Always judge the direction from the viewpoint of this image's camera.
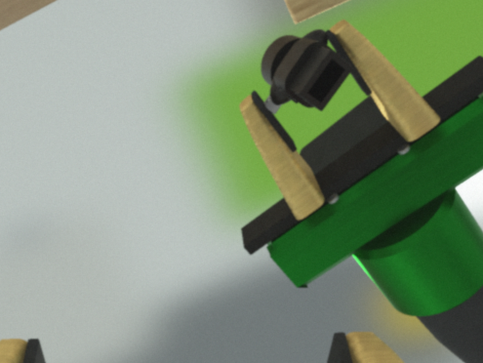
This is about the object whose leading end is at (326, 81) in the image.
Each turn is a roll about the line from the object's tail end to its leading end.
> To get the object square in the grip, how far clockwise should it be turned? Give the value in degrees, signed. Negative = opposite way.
+16
